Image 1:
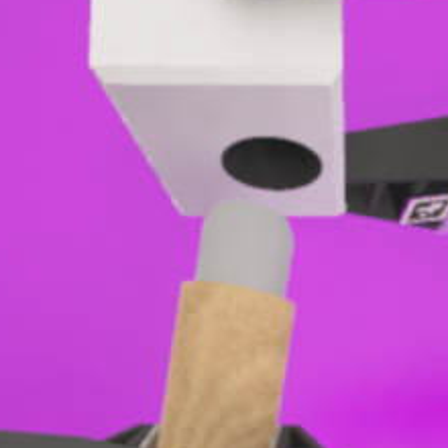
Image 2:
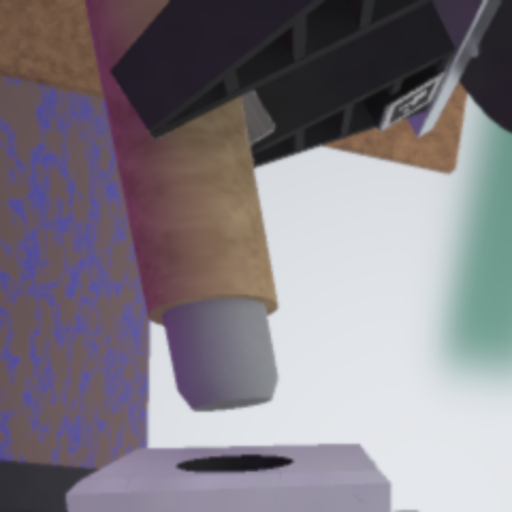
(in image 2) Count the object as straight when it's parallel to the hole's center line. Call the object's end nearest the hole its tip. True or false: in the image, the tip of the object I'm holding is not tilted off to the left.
True
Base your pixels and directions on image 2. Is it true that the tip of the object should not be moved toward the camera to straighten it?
Yes
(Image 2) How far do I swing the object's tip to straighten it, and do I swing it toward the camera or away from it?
10°, away from the camera
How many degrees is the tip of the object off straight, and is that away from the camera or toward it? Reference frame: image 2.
10°, toward the camera
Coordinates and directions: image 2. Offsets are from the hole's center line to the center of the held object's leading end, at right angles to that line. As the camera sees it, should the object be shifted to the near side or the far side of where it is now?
the near side
